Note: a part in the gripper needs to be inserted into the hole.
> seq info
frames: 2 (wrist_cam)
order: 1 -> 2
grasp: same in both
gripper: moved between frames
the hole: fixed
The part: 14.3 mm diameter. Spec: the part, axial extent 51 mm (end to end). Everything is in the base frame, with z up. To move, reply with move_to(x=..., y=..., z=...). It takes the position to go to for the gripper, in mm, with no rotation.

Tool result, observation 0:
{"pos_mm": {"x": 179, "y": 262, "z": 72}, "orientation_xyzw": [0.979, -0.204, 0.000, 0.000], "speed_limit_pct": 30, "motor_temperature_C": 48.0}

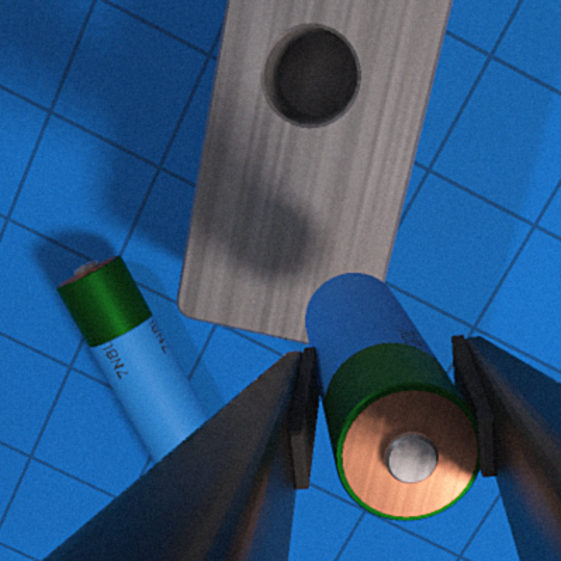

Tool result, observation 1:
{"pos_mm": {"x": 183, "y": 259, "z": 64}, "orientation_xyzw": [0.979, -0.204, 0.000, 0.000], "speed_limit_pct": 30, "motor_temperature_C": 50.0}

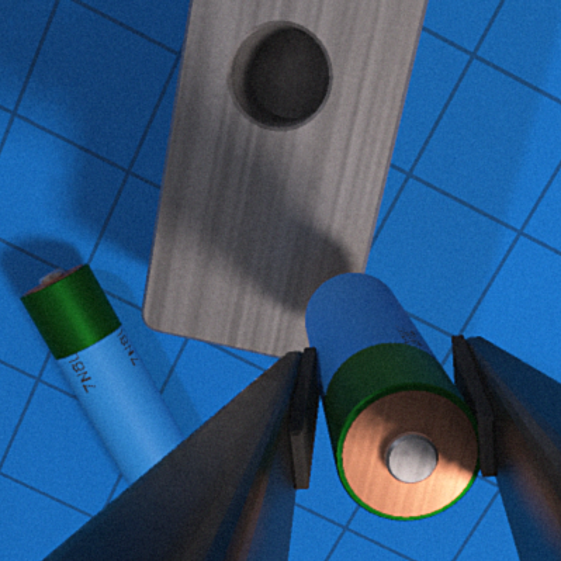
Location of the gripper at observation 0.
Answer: {"x": 179, "y": 262, "z": 72}
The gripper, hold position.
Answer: move_to(x=183, y=259, z=64)
